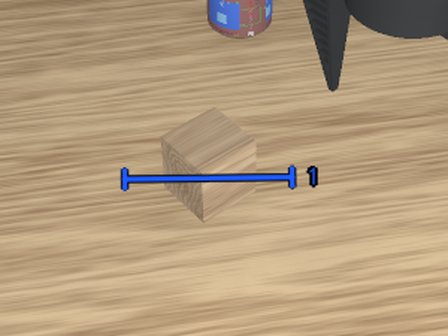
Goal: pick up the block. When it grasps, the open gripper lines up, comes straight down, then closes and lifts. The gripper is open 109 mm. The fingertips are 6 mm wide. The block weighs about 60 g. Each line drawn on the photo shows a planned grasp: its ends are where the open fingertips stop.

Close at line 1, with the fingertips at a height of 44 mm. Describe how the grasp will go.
It slips out as the fingers close.
